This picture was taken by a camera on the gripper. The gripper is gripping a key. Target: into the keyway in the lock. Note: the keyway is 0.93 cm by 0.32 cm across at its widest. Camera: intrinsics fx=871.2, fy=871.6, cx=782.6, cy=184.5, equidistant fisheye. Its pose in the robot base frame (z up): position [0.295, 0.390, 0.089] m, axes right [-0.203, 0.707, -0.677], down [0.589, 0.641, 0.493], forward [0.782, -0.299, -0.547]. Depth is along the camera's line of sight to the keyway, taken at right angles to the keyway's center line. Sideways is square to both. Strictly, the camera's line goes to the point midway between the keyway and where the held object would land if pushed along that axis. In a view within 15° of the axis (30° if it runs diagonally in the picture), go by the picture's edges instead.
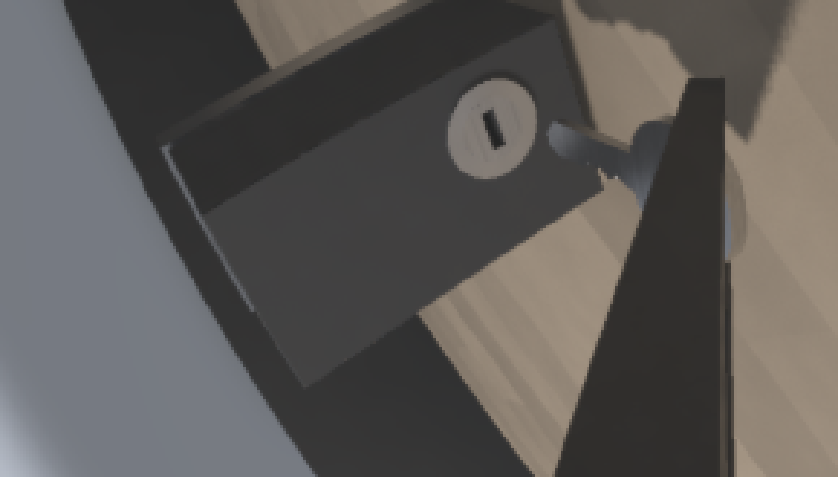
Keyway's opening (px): (493, 129)
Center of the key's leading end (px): (553, 136)
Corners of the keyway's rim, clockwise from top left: (480, 114), (493, 107), (505, 144), (493, 151)
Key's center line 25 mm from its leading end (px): (625, 167)
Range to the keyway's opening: 19.0 cm
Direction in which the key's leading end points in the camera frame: [-0.72, -0.27, 0.65]
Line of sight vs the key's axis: 35°
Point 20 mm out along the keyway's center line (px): (541, 156)
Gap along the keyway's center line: 16.3 mm
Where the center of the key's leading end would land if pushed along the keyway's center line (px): (514, 115)
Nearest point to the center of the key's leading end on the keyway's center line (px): (532, 151)
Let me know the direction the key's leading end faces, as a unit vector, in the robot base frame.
[0.49, -0.87, 0.00]
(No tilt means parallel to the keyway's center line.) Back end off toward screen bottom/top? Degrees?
Toward screen top, 2°
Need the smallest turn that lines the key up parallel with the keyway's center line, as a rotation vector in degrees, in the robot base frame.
[0, 0, -3]
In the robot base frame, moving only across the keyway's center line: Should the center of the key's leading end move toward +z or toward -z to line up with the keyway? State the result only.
+z
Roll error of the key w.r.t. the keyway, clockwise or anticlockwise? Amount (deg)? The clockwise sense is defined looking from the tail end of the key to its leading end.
9° clockwise
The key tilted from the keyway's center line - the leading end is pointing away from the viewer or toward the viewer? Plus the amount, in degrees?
3° away
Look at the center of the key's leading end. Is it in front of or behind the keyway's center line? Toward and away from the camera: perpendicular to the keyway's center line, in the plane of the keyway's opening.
Behind
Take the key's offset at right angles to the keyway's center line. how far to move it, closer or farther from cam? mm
closer, 3.1 mm
